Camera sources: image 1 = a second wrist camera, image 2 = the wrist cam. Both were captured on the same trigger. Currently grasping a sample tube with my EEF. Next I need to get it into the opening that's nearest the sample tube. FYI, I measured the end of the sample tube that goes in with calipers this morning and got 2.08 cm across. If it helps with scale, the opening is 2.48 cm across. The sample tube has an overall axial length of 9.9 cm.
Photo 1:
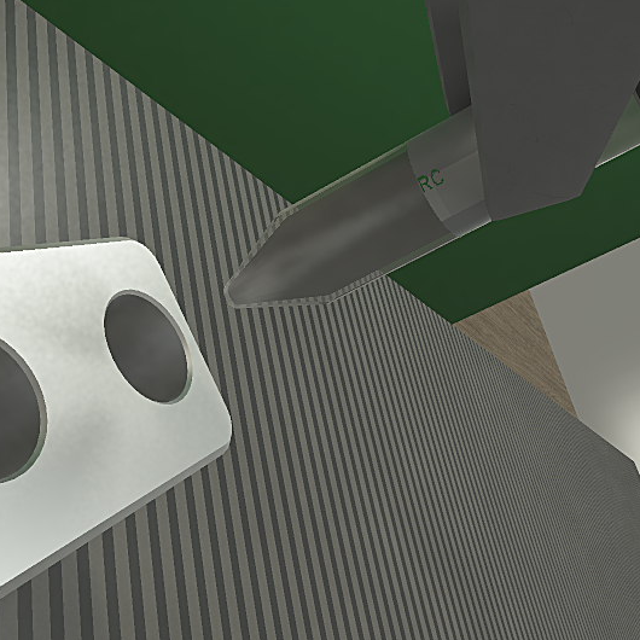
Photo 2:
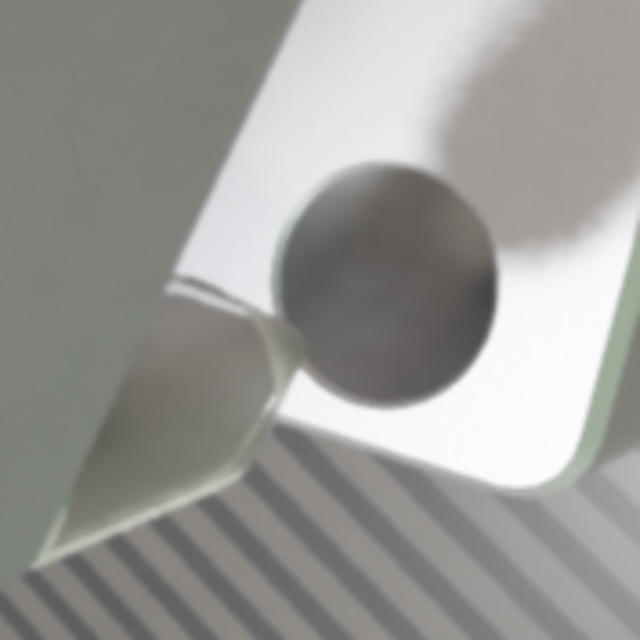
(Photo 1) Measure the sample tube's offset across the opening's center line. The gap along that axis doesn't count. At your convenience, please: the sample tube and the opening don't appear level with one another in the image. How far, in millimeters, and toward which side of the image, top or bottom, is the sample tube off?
Toward the top, 2 mm
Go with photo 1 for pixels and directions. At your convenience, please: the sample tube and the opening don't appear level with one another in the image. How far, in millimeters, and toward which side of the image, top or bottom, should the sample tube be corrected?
Toward the bottom, 2 mm
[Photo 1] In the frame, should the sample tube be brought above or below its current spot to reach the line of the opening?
Below
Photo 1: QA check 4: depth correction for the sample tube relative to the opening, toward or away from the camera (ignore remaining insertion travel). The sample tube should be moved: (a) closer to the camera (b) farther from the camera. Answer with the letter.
a
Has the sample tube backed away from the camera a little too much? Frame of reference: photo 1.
Yes
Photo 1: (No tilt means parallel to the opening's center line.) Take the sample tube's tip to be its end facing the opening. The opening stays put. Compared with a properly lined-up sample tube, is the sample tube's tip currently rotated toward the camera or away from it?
The tip is rotated 2° away from the camera.
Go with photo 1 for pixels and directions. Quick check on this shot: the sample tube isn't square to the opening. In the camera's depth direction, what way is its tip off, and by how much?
Away from the camera, 2°
